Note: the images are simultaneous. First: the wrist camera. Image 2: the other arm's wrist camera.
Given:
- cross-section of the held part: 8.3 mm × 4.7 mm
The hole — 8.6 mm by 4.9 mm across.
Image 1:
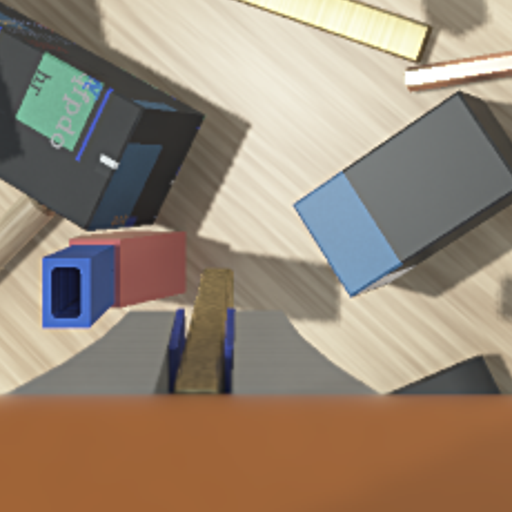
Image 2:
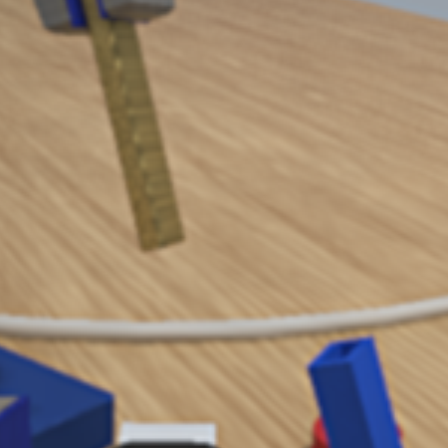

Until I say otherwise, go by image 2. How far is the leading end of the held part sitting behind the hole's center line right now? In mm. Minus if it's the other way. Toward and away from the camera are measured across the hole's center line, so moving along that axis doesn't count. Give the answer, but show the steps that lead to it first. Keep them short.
Tip at [164, 246], hole at [340, 351]
Gap along the axis ≈ 23.7 mm
Pushed straight in, it lands at [203, 373]
Its miss has a component of 17.2 px away from the viewer
Scale that way ≈ 1.58 px/mm
Offset = 17.2 / 1.58 = 10.9 mm
Answer: 10.9
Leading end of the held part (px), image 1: [218, 295]
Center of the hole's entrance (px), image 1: [66, 292]
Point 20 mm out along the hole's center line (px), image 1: [46, 306]
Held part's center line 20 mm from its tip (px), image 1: [213, 327]
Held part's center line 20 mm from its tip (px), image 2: [136, 130]
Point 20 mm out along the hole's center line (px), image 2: [309, 238]
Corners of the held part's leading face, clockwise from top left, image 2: [139, 252], [165, 244], [187, 240], [163, 248]
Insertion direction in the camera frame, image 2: [0.25, 0.94, 0.24]
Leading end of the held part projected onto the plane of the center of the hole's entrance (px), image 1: [221, 281]
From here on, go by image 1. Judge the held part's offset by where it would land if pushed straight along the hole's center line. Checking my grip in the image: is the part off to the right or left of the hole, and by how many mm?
Right, 26.0 mm
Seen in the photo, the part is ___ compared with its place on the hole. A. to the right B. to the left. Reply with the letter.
A
